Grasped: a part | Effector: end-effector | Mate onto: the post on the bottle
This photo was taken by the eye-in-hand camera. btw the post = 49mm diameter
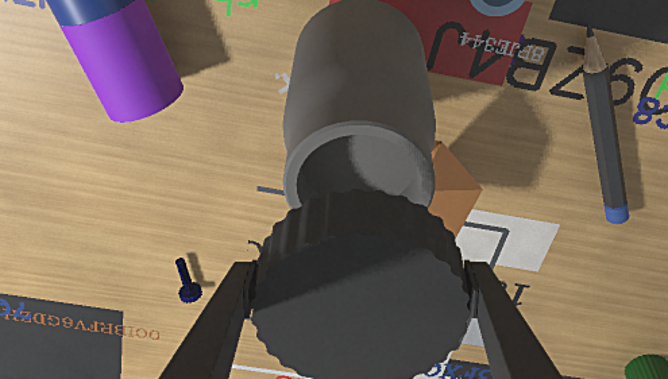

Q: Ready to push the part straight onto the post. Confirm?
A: Yes. It's lined up and straight, so push it straight on.

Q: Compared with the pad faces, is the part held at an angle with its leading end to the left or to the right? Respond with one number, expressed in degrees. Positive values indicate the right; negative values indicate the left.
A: 0
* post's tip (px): (359, 187)
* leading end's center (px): (360, 270)
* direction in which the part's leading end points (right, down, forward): [0.00, -0.55, 0.83]
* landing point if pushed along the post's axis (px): (360, 187)
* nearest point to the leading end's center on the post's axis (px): (358, 270)
